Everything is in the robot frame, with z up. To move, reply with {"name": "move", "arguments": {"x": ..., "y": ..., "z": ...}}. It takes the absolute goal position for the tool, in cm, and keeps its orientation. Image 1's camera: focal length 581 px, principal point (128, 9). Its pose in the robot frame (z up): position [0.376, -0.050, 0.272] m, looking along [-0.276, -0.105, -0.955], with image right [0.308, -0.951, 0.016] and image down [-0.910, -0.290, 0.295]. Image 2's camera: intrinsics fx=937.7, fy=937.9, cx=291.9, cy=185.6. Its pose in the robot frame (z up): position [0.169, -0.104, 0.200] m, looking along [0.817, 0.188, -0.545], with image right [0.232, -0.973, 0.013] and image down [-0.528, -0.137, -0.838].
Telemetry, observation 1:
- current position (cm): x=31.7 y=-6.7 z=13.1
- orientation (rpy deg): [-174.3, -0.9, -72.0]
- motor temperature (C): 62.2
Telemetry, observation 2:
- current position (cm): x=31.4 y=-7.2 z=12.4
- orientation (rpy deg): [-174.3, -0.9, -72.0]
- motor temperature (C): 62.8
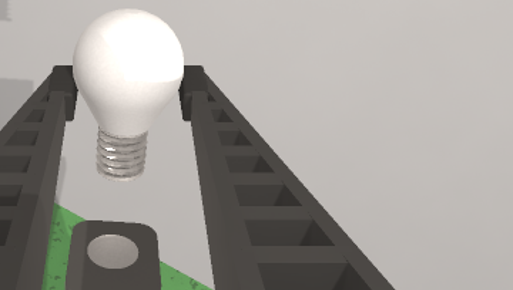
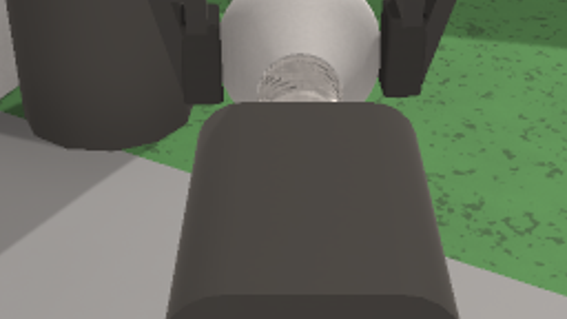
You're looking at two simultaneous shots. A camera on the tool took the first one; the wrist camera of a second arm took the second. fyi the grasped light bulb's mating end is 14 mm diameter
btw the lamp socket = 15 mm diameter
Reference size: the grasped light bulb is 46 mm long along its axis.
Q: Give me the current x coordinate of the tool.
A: 31.4 cm
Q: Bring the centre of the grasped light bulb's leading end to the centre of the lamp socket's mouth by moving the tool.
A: {"name": "move", "arguments": {"x": 28.8, "y": -7.8, "z": 12.5}}
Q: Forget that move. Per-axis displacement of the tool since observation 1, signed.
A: x=-0.3 y=-0.5 z=-0.7
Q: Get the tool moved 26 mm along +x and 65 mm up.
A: {"name": "move", "arguments": {"x": 34.0, "y": -7.2, "z": 18.9}}
